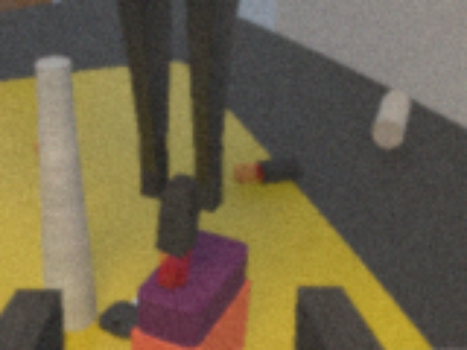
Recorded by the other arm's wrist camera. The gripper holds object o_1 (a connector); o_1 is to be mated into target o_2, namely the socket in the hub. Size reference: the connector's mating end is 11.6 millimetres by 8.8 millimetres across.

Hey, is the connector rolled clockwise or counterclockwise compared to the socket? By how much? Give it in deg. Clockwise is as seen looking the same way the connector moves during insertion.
Hard to tell from this view: somewhere between 19° clockwise and 18° counterclockwise. I'd look again from closer, or from another side.

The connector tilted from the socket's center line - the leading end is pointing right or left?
left

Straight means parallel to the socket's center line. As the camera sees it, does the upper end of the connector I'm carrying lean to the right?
Yes

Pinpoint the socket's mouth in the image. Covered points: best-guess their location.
[172, 280]

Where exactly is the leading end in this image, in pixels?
[172, 279]

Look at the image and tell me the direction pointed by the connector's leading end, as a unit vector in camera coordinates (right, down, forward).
[-0.08, 0.76, 0.65]

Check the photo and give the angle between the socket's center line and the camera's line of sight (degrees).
54

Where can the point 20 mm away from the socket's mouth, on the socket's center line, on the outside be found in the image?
[173, 234]

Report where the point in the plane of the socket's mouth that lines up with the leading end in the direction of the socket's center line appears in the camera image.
[172, 283]
